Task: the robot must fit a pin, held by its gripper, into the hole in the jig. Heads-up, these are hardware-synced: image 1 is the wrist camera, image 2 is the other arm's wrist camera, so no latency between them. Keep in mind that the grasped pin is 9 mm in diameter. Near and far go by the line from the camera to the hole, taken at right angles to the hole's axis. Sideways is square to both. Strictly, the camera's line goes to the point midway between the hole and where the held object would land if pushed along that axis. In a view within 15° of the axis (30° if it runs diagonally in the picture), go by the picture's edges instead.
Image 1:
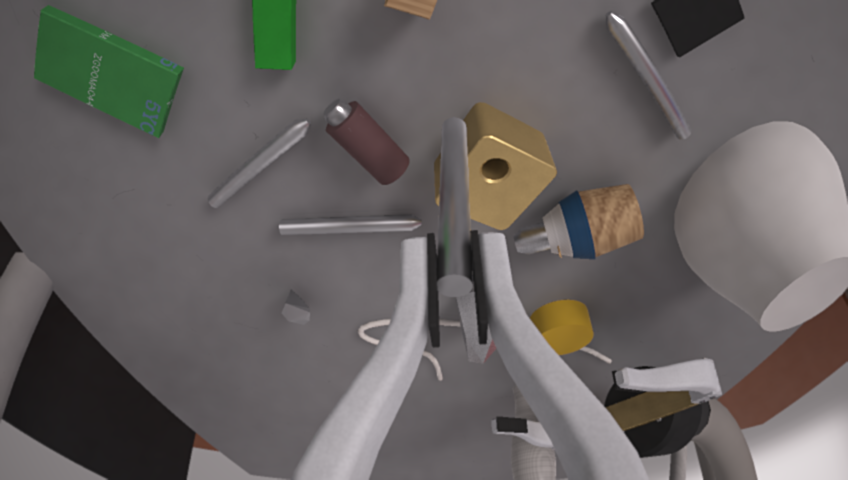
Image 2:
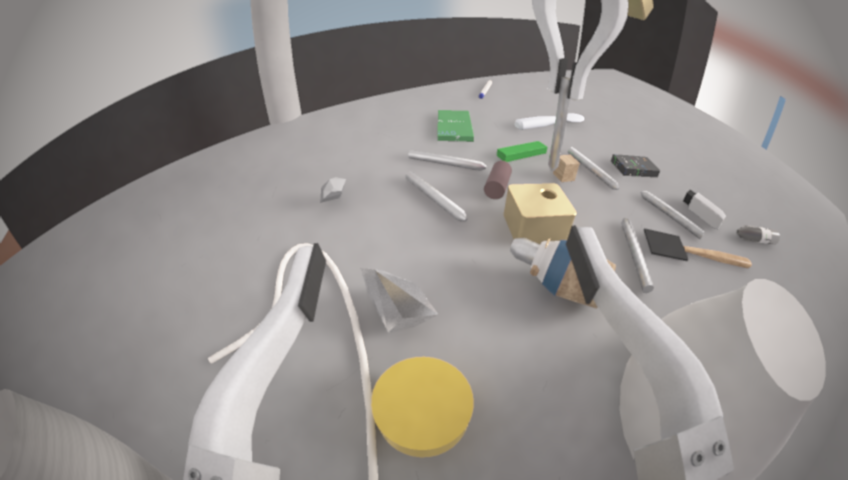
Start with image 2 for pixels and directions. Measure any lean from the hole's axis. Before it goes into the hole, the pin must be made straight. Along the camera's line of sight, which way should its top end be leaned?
Toward the camera

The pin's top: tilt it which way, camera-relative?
Toward the camera.

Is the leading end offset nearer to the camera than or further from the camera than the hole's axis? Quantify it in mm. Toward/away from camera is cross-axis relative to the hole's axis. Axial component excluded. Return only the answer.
Further, 33 mm

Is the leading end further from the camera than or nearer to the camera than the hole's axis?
Further

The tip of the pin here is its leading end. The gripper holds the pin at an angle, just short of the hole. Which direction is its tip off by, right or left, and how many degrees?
Right, 2 degrees

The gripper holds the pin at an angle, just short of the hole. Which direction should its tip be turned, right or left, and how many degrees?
Left, 2 degrees
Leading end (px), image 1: (453, 120)
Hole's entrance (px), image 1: (495, 170)
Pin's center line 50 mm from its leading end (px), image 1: (454, 208)
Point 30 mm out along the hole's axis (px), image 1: (505, 221)
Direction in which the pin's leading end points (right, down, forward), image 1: [0.05, -0.72, 0.69]
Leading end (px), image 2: (551, 170)
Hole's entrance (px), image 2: (548, 194)
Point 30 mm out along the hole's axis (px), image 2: (557, 159)
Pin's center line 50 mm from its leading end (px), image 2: (561, 113)
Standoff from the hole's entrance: 3 mm
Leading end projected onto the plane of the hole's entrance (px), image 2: (551, 173)
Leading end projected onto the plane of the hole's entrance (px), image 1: (453, 116)
